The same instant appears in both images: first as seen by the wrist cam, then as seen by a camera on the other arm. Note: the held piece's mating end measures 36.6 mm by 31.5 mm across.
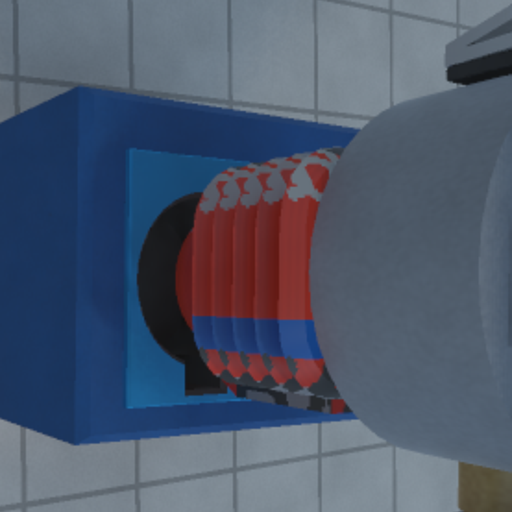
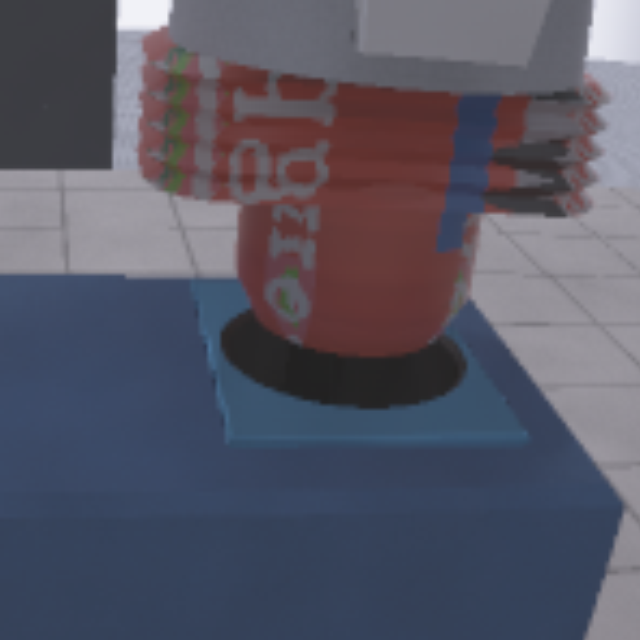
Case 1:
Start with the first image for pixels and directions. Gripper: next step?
It's lined up and straight, so slide it straight in.
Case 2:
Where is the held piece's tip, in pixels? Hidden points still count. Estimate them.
(228, 279)
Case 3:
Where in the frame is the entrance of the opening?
(207, 280)
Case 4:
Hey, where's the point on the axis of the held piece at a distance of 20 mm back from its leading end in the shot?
(330, 278)
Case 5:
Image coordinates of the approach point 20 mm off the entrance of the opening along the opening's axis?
(301, 278)
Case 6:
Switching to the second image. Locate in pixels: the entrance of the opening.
(343, 348)
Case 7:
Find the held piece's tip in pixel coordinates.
(348, 314)
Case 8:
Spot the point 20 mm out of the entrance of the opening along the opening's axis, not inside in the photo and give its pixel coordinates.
(360, 209)
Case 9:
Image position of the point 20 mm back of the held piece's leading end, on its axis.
(364, 171)
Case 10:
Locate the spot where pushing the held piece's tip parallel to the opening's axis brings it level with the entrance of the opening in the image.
(343, 348)
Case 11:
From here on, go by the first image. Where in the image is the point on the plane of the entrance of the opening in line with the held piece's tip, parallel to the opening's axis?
(207, 280)
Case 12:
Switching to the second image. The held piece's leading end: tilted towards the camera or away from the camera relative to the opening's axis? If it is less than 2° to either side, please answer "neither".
neither
